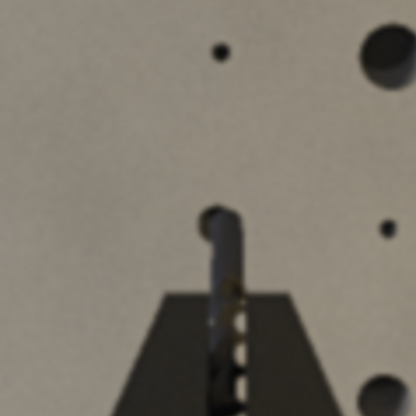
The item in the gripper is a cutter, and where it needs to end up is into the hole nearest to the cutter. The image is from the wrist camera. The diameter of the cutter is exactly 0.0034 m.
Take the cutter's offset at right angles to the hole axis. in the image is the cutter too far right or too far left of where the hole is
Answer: too far right
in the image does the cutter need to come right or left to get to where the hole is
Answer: left
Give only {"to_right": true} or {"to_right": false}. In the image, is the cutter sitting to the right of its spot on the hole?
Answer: {"to_right": true}
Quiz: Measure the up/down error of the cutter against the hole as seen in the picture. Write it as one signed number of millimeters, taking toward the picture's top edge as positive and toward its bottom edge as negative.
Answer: +6.6 mm
